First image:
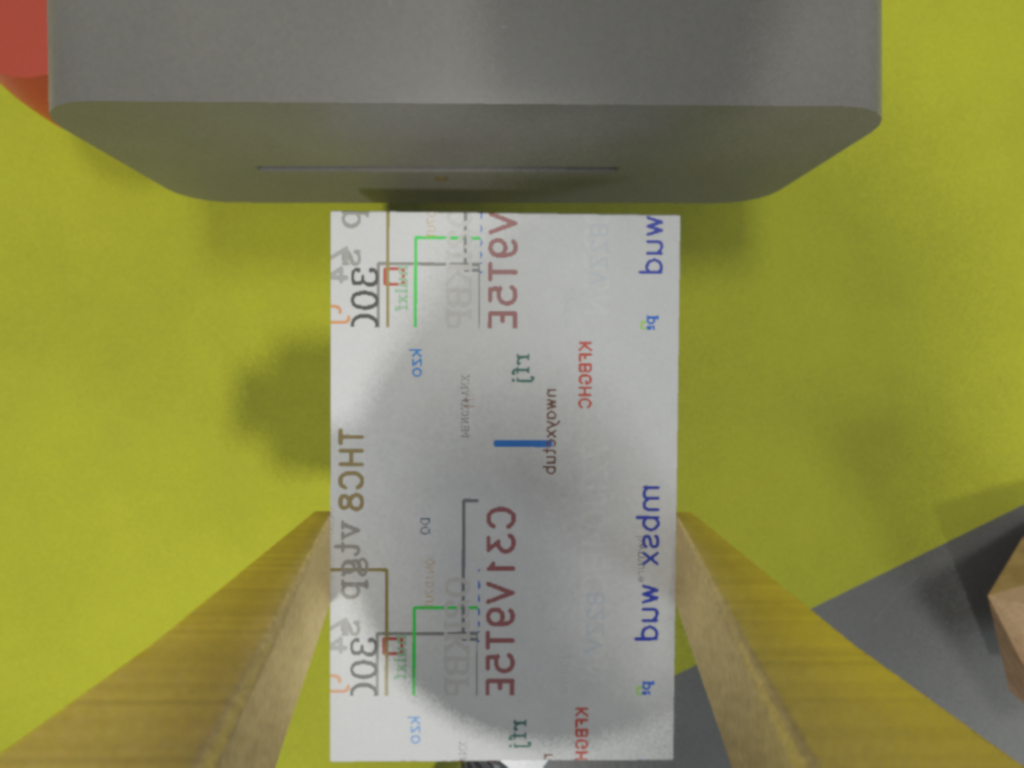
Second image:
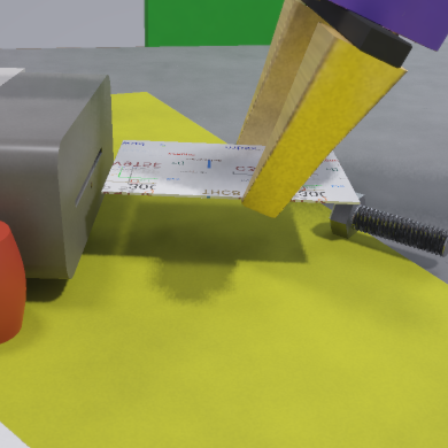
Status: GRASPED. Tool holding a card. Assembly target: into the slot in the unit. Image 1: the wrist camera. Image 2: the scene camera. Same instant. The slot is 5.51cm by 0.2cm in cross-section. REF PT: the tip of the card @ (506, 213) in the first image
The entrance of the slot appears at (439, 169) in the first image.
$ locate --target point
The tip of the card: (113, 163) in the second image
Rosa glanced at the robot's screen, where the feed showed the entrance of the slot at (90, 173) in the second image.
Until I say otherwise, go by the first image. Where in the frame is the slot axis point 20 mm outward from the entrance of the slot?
(440, 298)
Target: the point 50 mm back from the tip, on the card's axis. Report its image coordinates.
(504, 533)
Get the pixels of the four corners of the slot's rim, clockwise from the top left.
(259, 166), (614, 167), (612, 171), (263, 170)
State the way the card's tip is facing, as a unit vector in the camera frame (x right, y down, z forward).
[0.01, -1.00, -0.02]
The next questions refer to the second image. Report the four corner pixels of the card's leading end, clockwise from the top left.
(122, 140), (122, 143), (102, 191), (101, 189)
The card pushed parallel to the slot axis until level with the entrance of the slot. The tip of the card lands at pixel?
(94, 163)
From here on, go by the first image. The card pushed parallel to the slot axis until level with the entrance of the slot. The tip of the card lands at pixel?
(506, 168)
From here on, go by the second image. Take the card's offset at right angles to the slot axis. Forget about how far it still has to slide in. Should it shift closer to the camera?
Yes
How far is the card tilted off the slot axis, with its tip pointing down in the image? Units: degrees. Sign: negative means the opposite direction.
-1
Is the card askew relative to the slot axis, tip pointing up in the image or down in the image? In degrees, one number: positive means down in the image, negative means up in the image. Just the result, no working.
-1
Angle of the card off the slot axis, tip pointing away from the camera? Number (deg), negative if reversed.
1
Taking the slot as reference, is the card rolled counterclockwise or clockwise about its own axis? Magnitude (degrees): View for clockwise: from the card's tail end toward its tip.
counterclockwise, 1°
